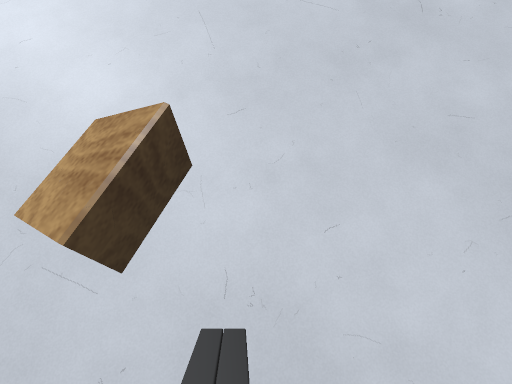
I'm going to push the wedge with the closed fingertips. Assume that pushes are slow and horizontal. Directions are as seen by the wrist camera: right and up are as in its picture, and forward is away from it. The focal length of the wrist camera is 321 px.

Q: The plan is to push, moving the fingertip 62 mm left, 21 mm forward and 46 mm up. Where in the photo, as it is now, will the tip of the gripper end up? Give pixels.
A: (61, 204)

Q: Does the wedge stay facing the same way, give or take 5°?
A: No

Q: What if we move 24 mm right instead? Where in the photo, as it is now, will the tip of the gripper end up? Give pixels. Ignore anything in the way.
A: (302, 357)
